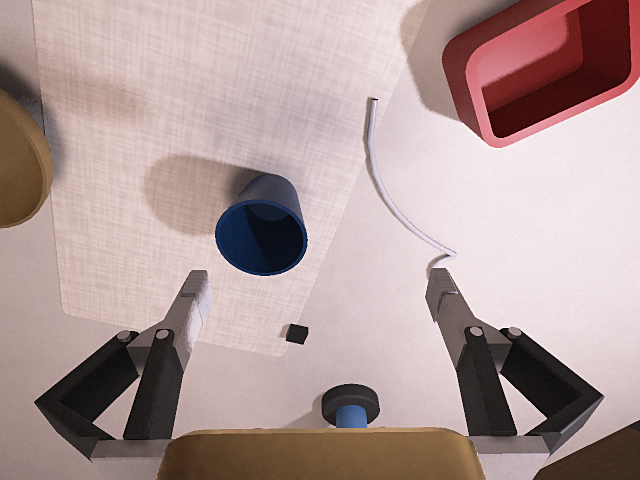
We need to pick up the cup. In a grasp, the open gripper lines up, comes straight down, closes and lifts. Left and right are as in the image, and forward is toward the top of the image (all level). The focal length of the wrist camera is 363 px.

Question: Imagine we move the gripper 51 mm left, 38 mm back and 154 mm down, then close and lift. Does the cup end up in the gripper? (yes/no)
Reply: yes

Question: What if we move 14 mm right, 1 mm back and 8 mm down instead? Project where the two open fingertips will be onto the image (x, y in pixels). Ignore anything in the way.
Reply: (242, 276) and (450, 275)

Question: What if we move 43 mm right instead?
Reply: (296, 284) and (513, 282)

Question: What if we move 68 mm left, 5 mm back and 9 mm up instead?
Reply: (67, 305) and (290, 303)

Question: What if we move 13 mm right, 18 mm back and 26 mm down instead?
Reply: (248, 279) and (433, 277)
